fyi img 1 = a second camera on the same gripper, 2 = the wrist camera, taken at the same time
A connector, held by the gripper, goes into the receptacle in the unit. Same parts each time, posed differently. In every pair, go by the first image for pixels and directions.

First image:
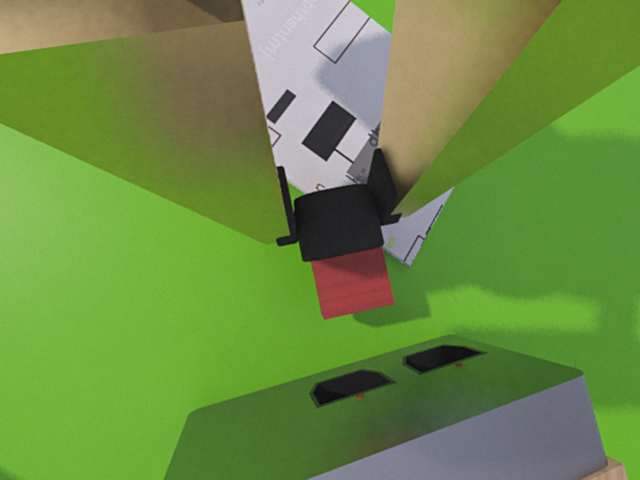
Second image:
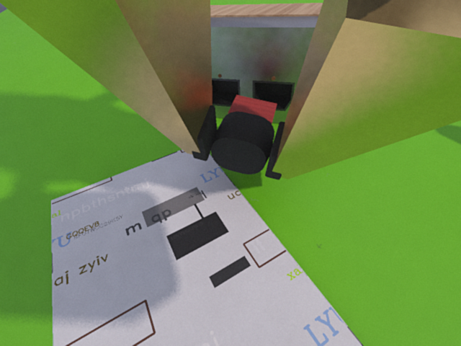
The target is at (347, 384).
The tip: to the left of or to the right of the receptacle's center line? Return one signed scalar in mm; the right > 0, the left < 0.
6
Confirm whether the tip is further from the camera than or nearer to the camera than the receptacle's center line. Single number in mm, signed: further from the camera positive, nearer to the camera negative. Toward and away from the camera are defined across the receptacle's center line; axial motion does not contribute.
0

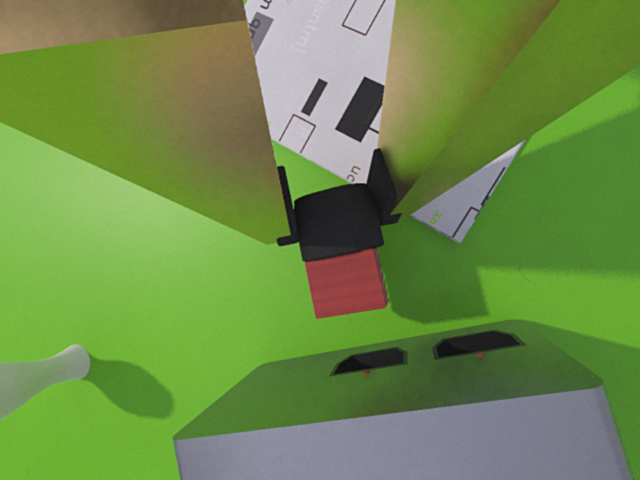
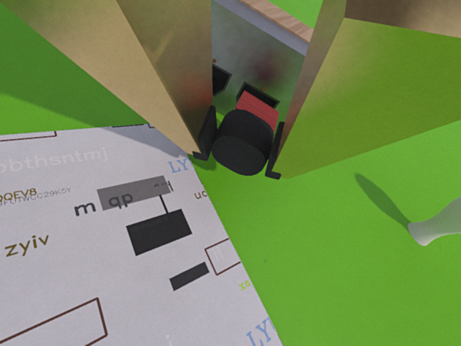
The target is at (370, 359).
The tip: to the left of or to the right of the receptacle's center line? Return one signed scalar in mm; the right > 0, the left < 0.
-1
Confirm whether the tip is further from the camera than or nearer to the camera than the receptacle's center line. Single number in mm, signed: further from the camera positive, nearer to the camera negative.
-6

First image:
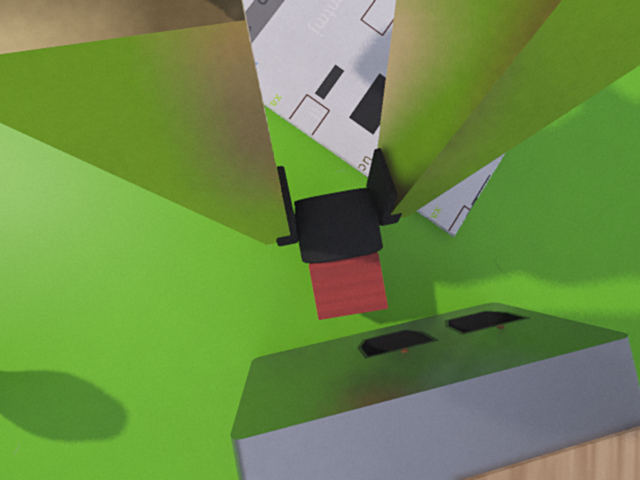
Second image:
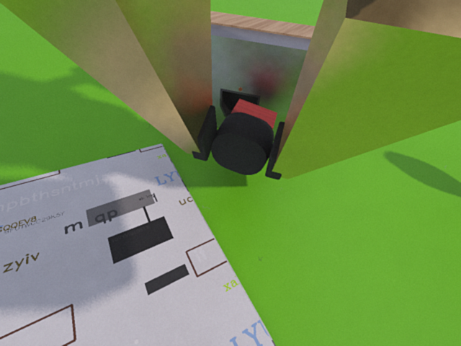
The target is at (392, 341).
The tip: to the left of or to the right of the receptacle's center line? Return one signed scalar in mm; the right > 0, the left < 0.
-10
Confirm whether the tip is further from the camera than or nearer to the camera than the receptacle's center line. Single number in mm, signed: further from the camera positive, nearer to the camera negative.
-5

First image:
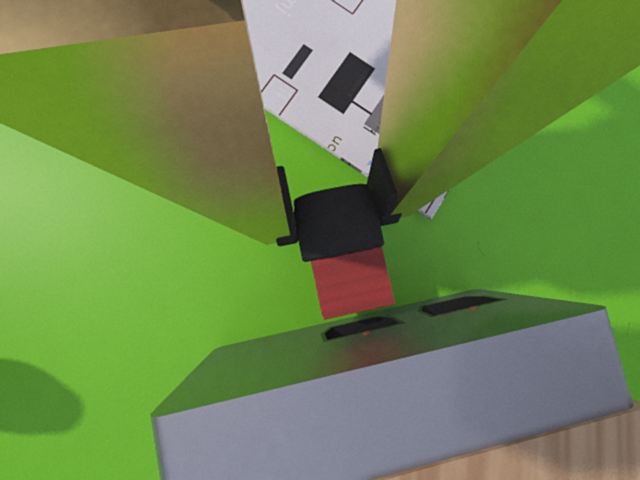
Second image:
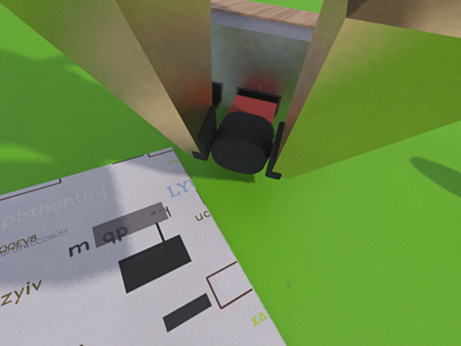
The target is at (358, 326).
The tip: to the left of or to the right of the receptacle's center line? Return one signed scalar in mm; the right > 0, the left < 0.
0
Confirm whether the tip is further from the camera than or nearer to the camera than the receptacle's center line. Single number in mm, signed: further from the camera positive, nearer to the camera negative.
0
